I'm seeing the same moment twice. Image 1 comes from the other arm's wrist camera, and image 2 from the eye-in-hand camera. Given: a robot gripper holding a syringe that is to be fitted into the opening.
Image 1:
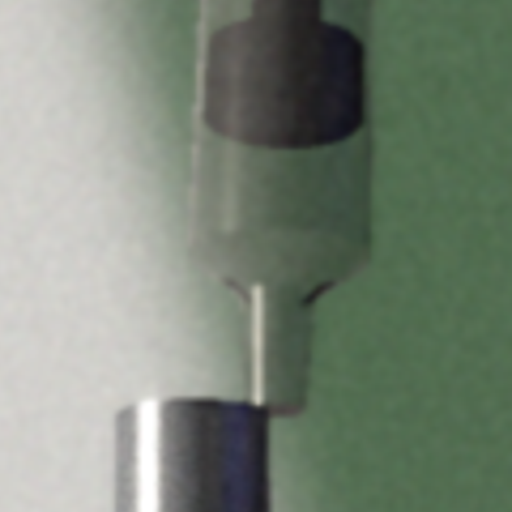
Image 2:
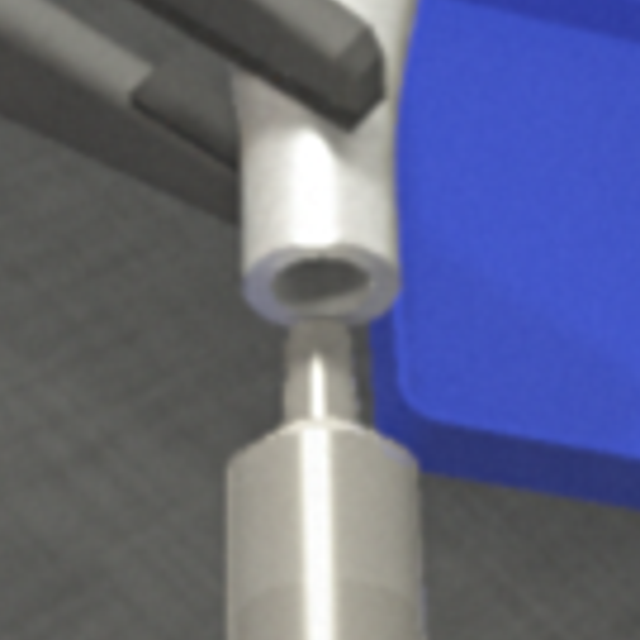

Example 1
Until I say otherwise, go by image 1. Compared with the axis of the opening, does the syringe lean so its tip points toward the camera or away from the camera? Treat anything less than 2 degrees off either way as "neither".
neither
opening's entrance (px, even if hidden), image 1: [192, 416]
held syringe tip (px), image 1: [274, 410]
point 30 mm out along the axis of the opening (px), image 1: [192, 37]
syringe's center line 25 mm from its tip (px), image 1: [284, 92]
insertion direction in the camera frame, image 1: [0.02, 0.91, -0.41]
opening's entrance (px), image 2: [322, 286]
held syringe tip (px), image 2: [318, 335]
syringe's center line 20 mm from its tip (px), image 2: [325, 581]
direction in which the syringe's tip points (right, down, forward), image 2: [-0.05, -0.89, 0.45]
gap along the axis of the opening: 0.3 mm
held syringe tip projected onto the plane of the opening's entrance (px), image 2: [318, 332]
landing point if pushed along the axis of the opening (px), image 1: [274, 414]
